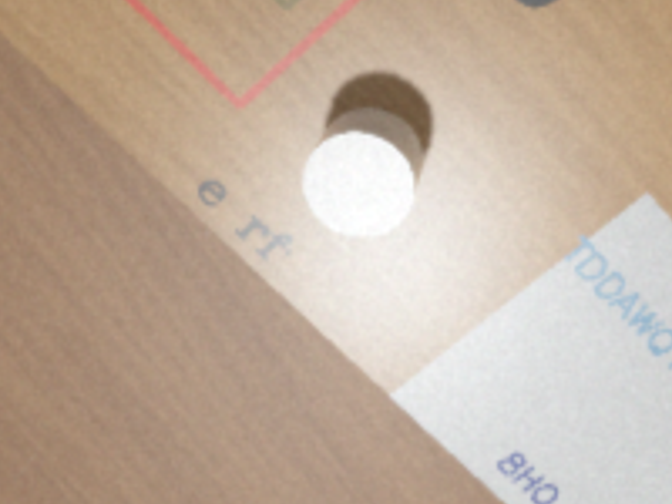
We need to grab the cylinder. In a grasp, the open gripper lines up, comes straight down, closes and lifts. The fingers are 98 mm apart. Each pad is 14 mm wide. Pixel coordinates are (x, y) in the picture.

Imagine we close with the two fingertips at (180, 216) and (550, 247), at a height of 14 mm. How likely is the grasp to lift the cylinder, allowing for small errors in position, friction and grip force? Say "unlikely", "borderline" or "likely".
borderline
